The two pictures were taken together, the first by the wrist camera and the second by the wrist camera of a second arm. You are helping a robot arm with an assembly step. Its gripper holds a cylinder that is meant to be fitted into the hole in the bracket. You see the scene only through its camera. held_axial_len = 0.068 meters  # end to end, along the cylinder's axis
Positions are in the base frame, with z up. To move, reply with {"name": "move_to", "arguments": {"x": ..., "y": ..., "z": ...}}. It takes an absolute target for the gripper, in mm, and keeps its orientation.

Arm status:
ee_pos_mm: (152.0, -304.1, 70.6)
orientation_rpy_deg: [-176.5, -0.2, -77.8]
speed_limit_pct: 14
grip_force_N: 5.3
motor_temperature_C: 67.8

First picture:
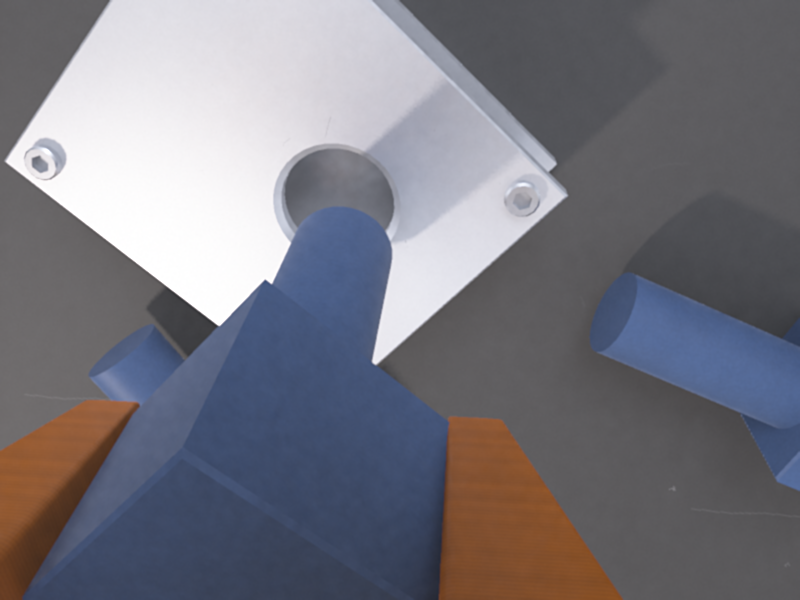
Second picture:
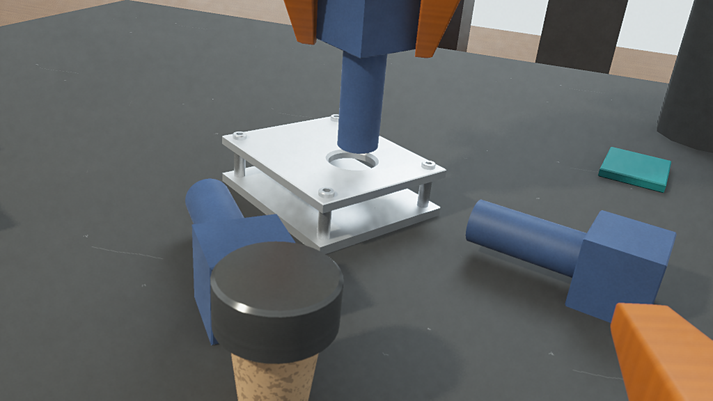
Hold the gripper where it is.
{"name": "move_to", "arguments": {"x": 152.0, "y": -304.1, "z": 70.6}}
